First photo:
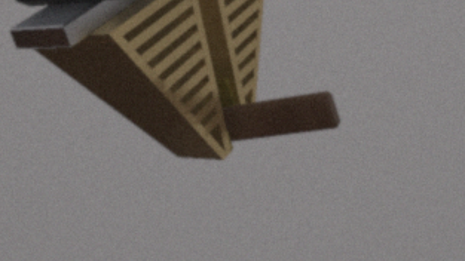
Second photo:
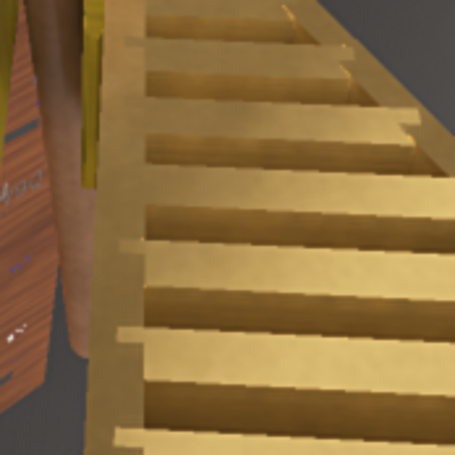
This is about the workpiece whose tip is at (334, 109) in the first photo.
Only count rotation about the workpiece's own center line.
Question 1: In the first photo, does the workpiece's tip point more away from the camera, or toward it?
Toward
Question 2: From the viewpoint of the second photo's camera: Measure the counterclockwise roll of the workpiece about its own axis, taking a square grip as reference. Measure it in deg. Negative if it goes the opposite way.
9
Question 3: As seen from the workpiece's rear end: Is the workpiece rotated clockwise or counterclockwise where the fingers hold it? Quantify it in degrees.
9° counterclockwise
